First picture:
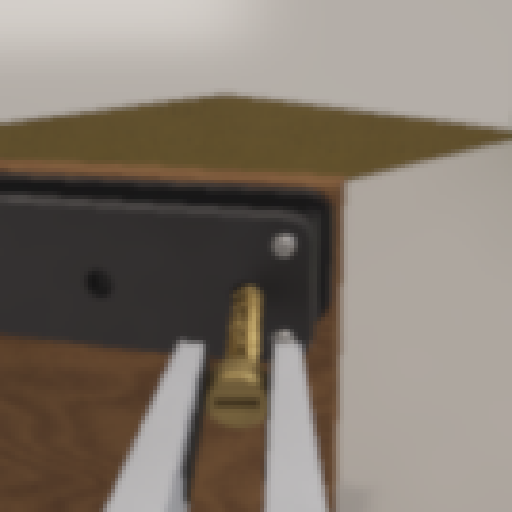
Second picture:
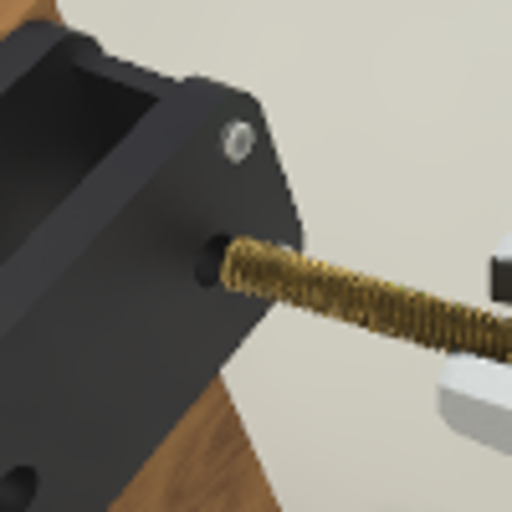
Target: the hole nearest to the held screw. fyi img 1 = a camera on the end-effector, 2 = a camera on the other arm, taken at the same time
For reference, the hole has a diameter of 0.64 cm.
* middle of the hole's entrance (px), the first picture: (246, 296)
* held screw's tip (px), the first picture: (248, 299)
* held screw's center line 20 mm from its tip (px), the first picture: (243, 348)
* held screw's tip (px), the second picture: (232, 260)
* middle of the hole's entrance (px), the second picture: (214, 260)
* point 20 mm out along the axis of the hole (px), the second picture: (363, 325)
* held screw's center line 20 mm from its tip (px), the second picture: (402, 313)
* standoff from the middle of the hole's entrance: 2 mm
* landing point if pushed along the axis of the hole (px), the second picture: (219, 255)
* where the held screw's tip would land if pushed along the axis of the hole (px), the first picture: (250, 297)
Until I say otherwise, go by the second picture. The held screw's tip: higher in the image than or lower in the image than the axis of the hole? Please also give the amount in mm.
1 mm higher
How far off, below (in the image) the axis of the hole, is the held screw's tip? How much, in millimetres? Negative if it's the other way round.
-1
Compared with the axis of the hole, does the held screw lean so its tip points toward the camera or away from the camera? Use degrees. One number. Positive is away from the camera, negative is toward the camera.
-12
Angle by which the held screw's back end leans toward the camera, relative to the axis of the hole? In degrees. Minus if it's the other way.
-12
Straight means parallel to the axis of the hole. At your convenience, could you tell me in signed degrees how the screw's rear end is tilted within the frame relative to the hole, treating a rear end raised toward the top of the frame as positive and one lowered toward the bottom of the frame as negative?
+6°
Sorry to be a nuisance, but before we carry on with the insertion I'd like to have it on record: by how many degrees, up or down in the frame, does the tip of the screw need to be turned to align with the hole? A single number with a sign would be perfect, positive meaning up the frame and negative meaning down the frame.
+6°
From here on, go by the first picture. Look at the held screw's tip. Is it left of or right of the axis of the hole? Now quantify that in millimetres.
1 mm right
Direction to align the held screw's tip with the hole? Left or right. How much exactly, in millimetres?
1 mm left
